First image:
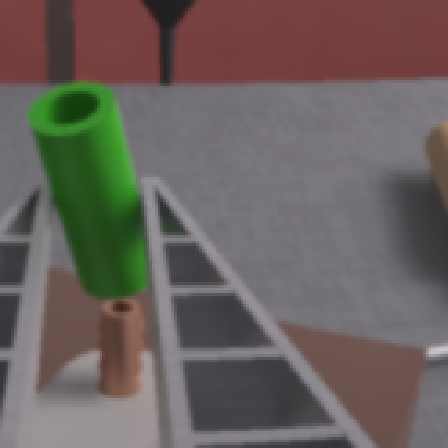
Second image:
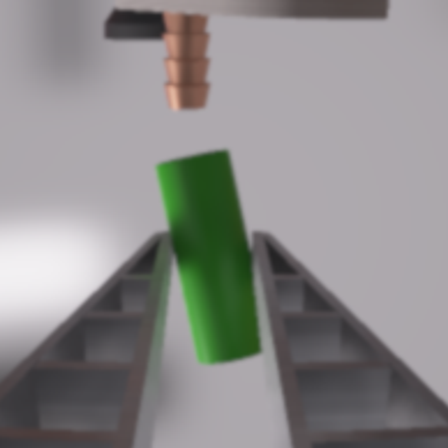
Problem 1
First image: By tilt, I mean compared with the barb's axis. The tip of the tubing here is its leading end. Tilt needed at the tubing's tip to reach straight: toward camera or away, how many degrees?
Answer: Toward, 15.9°

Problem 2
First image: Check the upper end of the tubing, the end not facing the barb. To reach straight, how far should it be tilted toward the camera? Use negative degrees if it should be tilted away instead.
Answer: -15.9°

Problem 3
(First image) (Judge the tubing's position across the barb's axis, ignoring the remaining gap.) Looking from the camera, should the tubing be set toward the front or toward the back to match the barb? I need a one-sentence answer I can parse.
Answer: It should be set toward the back.

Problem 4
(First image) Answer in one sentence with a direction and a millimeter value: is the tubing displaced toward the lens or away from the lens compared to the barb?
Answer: It is displaced 2.6 mm toward the lens.

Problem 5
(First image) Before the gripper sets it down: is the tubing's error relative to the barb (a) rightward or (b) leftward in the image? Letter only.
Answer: b

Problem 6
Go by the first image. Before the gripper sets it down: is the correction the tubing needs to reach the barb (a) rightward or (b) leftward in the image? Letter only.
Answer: a

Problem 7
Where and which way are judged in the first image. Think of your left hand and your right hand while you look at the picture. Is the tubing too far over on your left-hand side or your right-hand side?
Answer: It's too far over on the left-hand side.

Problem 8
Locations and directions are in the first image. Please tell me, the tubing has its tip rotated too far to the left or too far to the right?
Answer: Too far to the right.

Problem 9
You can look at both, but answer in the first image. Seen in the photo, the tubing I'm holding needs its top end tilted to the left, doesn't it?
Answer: No
